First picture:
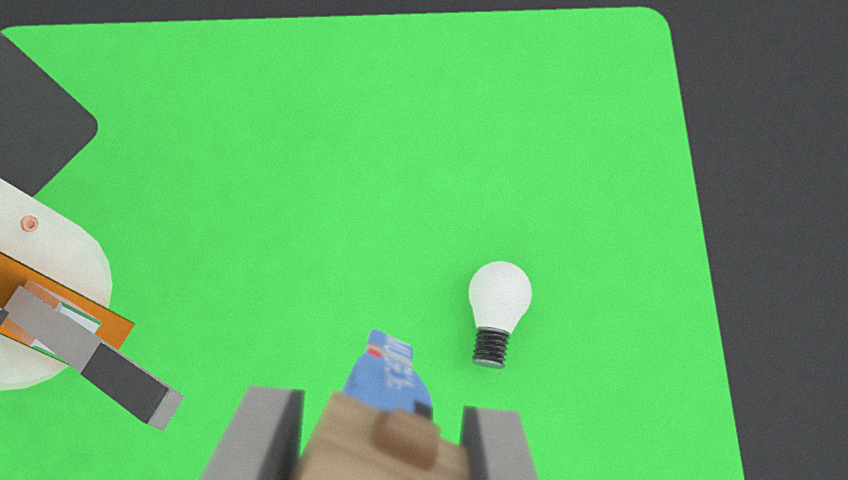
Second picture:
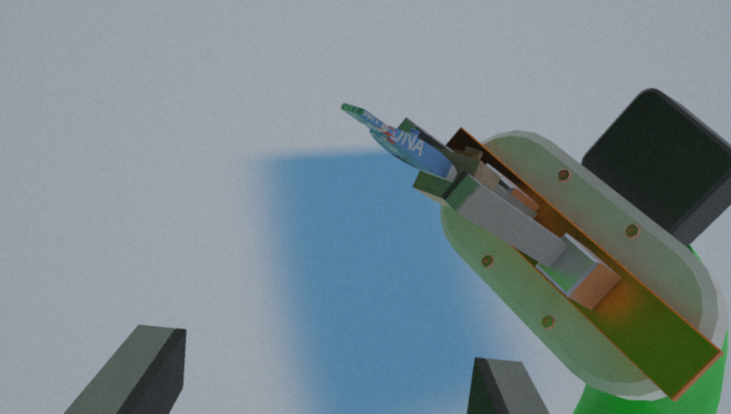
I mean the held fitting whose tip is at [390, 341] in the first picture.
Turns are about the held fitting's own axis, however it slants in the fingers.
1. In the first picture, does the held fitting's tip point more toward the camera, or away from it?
away
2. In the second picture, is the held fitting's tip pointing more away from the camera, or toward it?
toward
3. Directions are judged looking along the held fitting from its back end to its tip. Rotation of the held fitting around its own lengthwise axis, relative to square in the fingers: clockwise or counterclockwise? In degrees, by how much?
clockwise, 20°
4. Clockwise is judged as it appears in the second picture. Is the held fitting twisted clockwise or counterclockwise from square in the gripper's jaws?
counterclockwise
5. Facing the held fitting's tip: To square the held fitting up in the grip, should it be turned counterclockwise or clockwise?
clockwise
